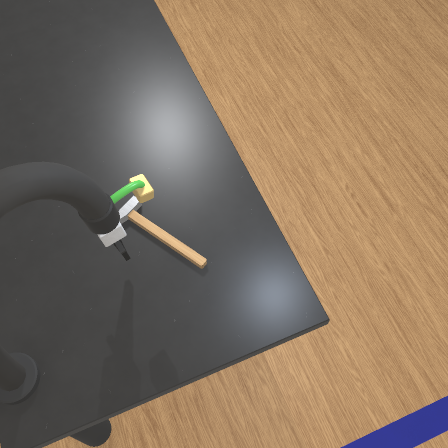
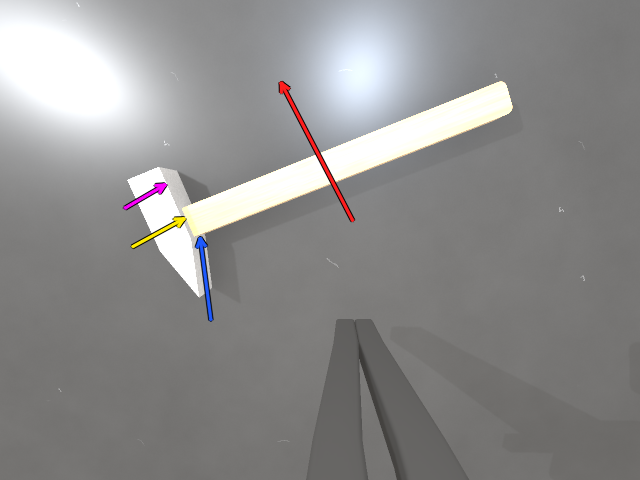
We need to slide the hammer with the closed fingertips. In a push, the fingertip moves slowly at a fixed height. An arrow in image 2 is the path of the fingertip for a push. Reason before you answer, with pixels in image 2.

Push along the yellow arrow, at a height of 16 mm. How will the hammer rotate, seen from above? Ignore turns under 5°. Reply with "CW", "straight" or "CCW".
Center of mass: (198, 215)
Path: (132, 246) to (183, 218)
Looking along the push, its line passes 1 mm left of the center of mass.
That leaves almost no lever to turn it.
Answer: straight
